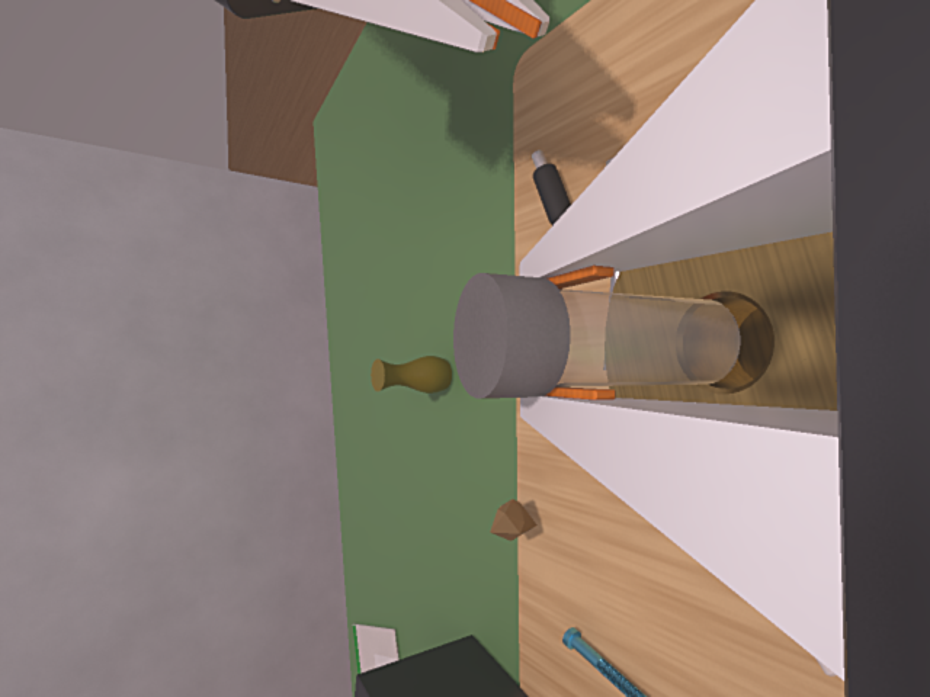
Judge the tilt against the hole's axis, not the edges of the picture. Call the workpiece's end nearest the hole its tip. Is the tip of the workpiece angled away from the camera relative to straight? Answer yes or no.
no
